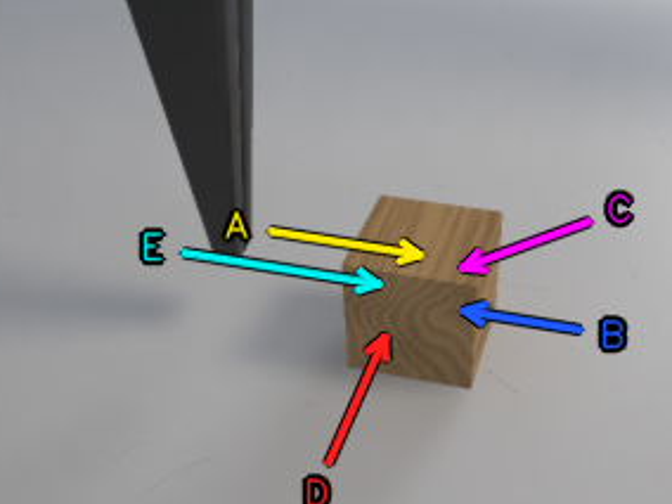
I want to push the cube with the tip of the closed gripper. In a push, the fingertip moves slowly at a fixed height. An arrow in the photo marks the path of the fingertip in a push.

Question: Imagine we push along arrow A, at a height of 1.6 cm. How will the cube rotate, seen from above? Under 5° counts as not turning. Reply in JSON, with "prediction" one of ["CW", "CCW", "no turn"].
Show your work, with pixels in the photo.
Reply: The push goes from (271, 231) to (419, 254).
In the photo, it goes mostly right.
The center of mass is at (424, 290). Projected to the push's height, it's at (425, 281).
The push's line passes above the center of mass.
Pushing right, above the center of mass, turns it clockwise.
Answer: {"prediction": "CW"}
